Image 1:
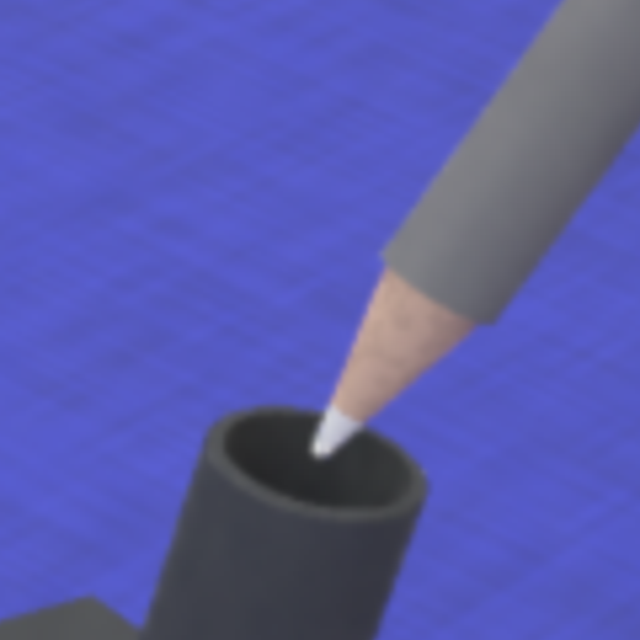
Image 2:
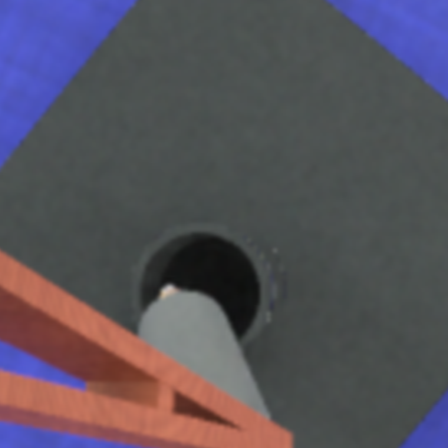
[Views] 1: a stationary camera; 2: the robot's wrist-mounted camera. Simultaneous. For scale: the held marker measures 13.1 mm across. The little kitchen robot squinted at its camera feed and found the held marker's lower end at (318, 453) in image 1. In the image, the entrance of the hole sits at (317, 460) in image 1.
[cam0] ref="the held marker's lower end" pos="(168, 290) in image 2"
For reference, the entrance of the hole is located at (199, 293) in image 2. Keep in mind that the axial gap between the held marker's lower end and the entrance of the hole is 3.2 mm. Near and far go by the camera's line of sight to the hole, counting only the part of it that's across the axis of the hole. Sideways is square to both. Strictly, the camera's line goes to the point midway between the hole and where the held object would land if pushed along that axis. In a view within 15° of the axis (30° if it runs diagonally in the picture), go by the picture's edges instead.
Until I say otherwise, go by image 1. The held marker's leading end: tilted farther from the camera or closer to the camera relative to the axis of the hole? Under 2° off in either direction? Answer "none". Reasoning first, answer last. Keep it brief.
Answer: If it were straight, the held marker would be seen about 63° from end-on
It's seen about 76° from end-on
Its rear end leans 76 - 63 = 13° farther from the camera, so its leading end points closer to the camera
Answer: Closer
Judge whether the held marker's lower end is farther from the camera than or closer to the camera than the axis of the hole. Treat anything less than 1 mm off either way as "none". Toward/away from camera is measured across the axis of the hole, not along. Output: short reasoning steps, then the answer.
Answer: Leading end at (318, 453), hole at (317, 460)
Gap along the axis ≈ 3.2 mm
Pushed straight in, it lands at (308, 480)
Its miss has a component of 21.6 px closer to the camera
Scale that way ≈ 4.57 px/mm
Offset = 21.6 / 4.57 = 4.7 mm
Answer: Closer
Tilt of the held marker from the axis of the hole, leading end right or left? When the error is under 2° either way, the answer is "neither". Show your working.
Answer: Leading end at (318, 453)
30 mm back along its center line: (498, 205)
If it were straight, that would be at (408, 191)
The difference has a component of 90.4 px right
At about 10.57 px/mm, that's 90.4 / 10.57 = 8.6 mm
Its rear end leans asin(8.6 / 30) = 17° that way, so its leading end points left
Answer: Left
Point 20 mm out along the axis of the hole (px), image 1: (376, 289)
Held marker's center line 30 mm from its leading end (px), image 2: (191, 359)
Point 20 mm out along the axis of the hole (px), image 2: (190, 295)
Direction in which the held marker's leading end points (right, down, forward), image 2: [-0.15, -0.36, 0.92]
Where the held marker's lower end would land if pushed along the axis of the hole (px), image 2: (170, 290)
